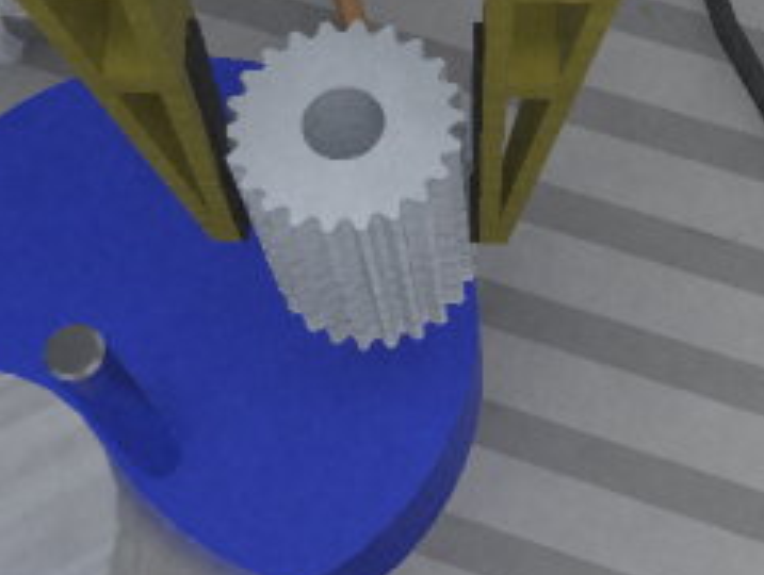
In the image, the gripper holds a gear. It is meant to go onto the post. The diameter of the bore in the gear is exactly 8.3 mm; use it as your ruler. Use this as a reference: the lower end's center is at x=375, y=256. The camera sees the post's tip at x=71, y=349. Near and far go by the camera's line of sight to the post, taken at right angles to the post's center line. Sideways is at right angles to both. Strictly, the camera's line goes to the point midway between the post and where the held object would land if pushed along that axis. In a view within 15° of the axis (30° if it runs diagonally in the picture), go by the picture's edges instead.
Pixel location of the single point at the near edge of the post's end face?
x=81, y=370
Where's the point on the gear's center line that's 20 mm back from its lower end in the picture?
x=349, y=147
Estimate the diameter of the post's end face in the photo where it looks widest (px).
53 px
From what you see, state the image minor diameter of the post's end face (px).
46 px
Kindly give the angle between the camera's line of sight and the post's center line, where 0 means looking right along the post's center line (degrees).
34°
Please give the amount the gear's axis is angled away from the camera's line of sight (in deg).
32°
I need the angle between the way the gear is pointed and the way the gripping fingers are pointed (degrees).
4°
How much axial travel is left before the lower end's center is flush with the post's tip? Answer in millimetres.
7 mm
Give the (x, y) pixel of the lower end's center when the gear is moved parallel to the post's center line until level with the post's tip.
x=383, y=289
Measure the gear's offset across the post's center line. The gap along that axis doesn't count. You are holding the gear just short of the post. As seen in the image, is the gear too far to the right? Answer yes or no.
Yes
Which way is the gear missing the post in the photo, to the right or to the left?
It's missing it to the right.
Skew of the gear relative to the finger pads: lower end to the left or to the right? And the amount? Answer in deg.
Right, 4°
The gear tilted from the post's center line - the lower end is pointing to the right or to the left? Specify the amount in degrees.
0°
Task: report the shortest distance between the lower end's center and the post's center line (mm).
39 mm
